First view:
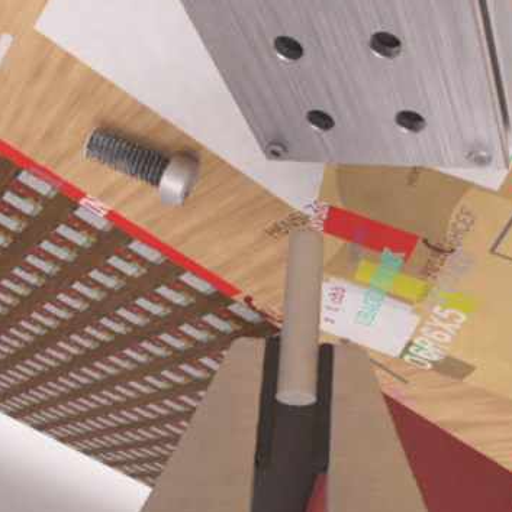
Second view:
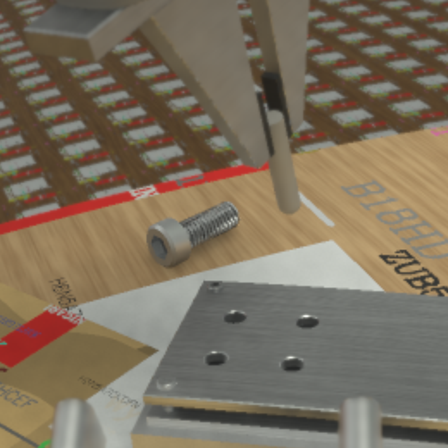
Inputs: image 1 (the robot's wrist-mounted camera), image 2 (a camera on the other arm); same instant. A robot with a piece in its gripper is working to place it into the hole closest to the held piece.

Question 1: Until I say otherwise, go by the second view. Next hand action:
Tilt the piece's rear end 7° to the right and 14° further from the camera, pivoting on its leading end. Shift the piece 1.8 mm to the left and 0.9 mm further from the camera. Then guide it straight in.
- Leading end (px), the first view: [307, 228]
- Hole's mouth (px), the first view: [384, 45]
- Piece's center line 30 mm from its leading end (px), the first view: [296, 396]
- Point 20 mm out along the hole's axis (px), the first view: [356, 115]
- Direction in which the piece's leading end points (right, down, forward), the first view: [0.06, -0.81, 0.58]
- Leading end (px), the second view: [290, 211]
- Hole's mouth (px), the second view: [292, 363]
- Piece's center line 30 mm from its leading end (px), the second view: [270, 118]
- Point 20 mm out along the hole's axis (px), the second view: [289, 304]
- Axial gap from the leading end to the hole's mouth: 48.8 mm
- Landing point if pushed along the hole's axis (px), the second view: [298, 365]
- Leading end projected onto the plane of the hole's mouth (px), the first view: [384, 38]
